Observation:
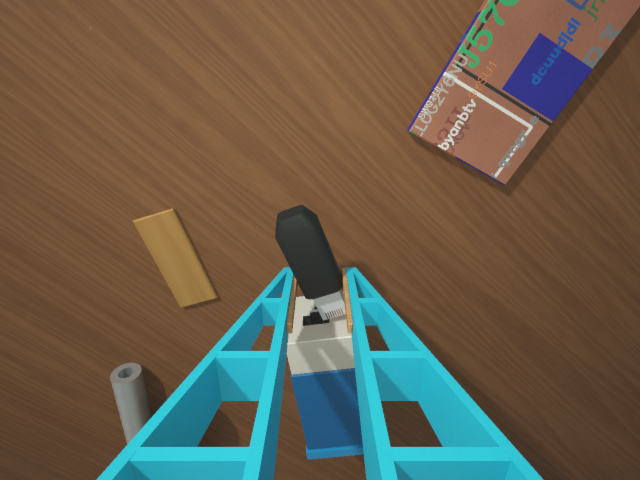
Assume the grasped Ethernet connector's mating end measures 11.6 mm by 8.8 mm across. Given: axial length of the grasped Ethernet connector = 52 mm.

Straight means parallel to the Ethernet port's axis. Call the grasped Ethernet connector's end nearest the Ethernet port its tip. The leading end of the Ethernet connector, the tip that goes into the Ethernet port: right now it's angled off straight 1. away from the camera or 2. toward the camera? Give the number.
1
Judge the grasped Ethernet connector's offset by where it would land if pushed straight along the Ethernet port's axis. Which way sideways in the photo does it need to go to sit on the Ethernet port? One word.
left
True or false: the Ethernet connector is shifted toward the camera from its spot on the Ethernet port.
True
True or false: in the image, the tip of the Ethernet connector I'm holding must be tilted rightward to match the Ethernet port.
False
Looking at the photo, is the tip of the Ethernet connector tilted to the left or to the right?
To the right.
